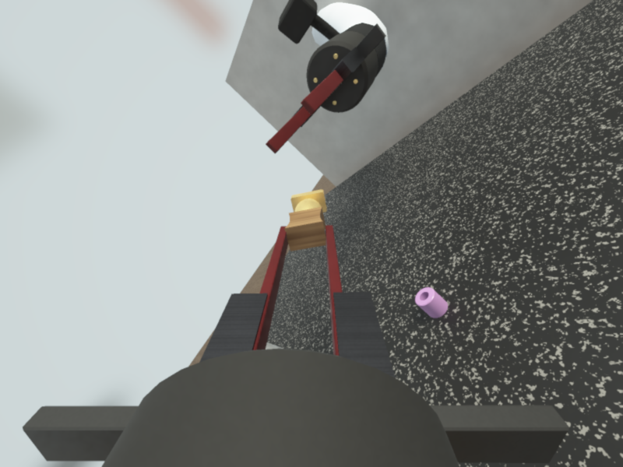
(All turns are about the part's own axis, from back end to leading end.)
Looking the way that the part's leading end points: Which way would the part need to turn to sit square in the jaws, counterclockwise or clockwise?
clockwise
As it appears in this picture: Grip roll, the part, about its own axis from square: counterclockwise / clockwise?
counterclockwise
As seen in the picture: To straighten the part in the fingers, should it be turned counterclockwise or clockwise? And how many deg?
clockwise, 10°
